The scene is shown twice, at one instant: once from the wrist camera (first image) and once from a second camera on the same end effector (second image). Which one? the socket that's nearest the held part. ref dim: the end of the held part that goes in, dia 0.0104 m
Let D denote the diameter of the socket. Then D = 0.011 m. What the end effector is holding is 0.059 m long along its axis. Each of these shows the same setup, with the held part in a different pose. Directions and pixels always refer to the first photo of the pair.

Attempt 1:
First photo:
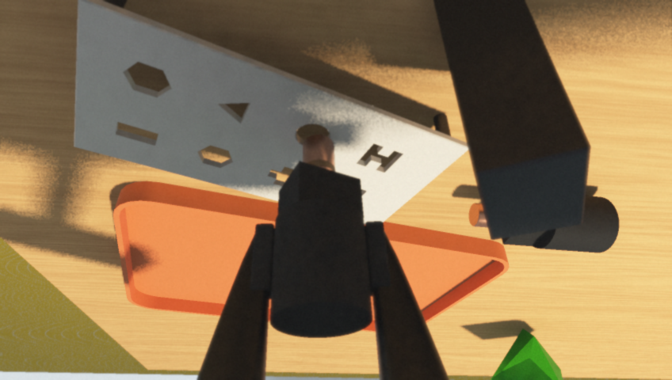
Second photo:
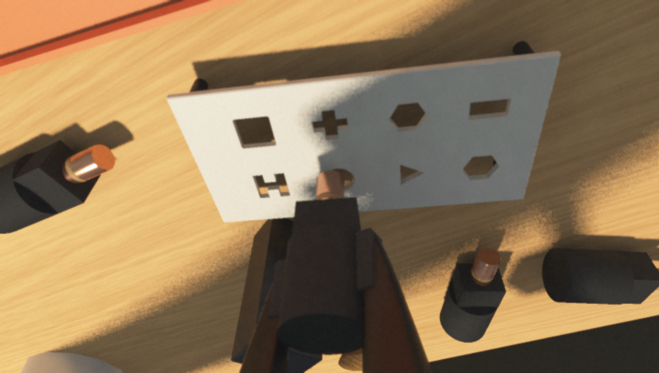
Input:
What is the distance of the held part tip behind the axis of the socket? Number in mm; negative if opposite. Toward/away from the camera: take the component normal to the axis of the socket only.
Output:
+2.7
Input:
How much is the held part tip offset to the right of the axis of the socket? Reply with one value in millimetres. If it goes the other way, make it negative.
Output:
+1.9
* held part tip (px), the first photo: [318, 144]
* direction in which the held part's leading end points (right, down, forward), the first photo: [-0.04, -0.80, 0.59]

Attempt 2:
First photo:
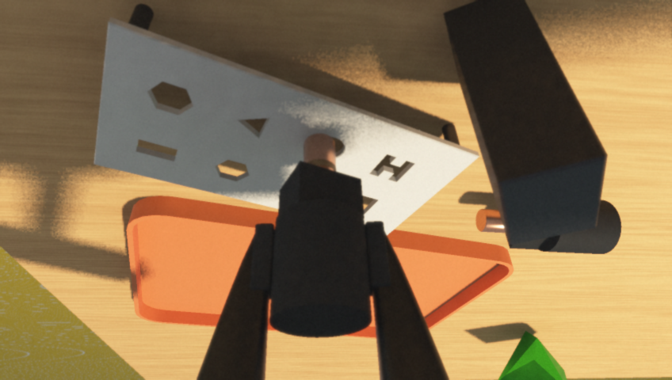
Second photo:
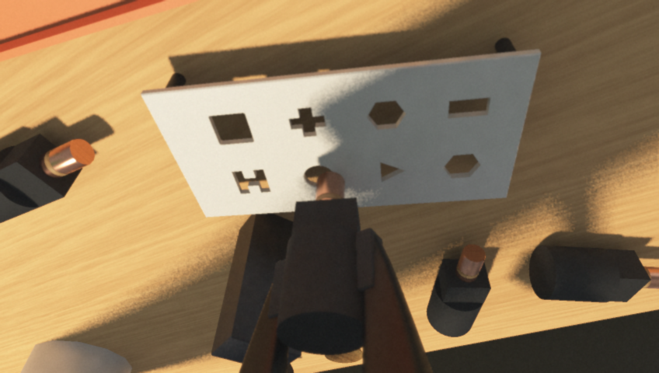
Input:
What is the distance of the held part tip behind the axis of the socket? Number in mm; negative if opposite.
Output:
-3.5
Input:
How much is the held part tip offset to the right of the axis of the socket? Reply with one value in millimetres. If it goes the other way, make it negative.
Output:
-2.9
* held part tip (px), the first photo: [319, 143]
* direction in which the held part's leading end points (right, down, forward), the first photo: [-0.03, -0.81, 0.58]

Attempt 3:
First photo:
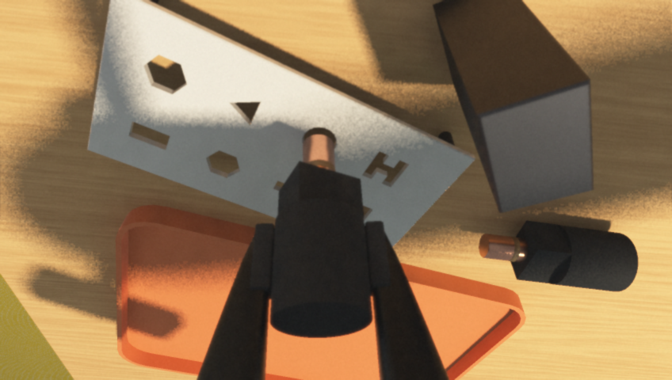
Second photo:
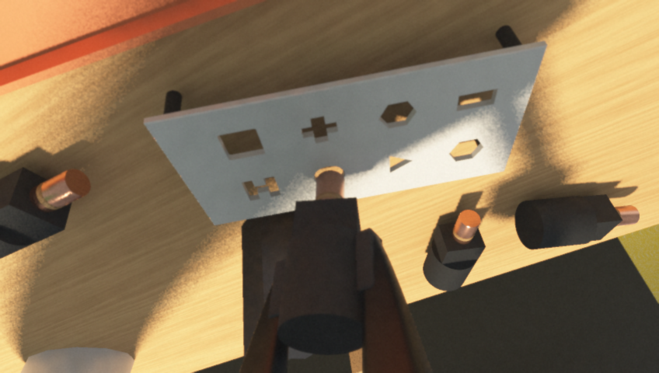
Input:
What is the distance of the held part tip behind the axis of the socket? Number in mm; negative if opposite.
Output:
+0.1
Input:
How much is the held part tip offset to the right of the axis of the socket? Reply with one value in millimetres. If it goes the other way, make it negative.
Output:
-0.3
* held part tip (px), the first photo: [318, 144]
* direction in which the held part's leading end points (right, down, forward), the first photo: [-0.04, -0.80, 0.59]

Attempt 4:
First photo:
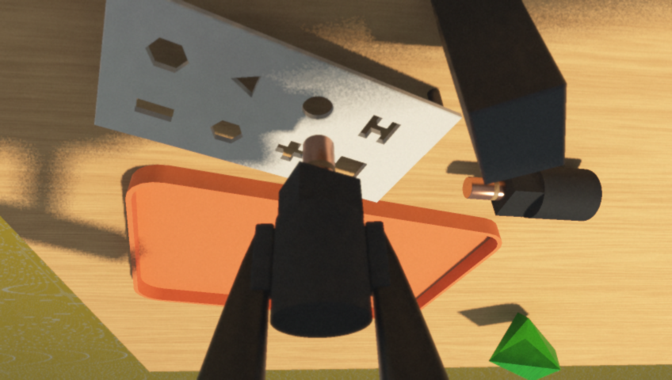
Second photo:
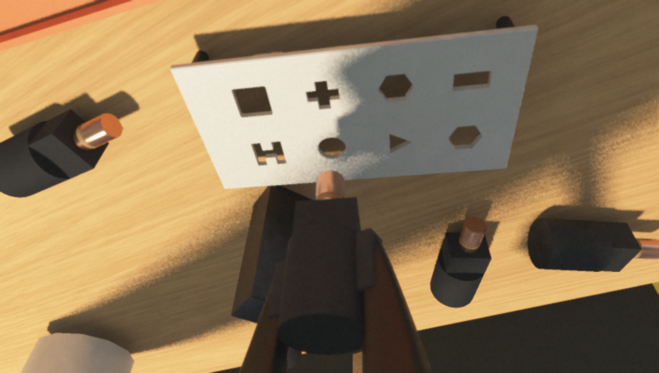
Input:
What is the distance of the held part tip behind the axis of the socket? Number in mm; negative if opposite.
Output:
0.0
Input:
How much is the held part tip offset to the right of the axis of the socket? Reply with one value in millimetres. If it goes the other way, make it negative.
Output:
0.0
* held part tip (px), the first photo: [318, 144]
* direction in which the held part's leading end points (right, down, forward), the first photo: [-0.04, -0.80, 0.59]

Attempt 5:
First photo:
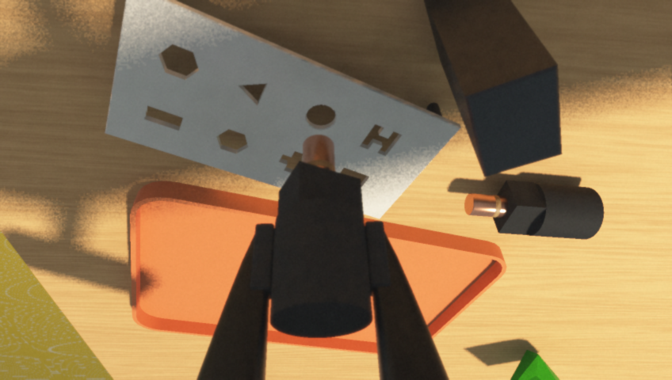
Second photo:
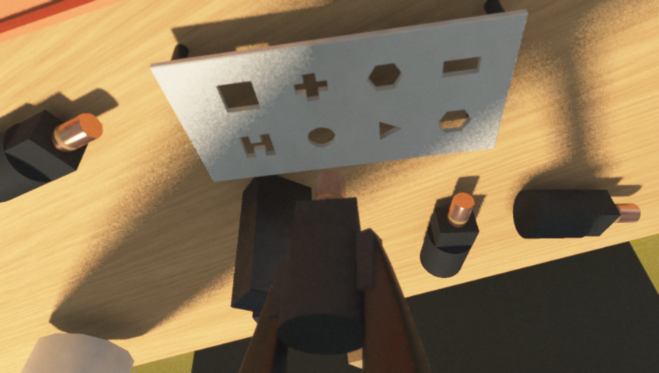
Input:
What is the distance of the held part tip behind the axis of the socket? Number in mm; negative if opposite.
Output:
-3.4
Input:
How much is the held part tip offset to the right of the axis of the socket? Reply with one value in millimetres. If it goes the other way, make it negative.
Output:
-1.0
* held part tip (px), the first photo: [318, 144]
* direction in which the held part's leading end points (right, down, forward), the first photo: [-0.04, -0.80, 0.59]
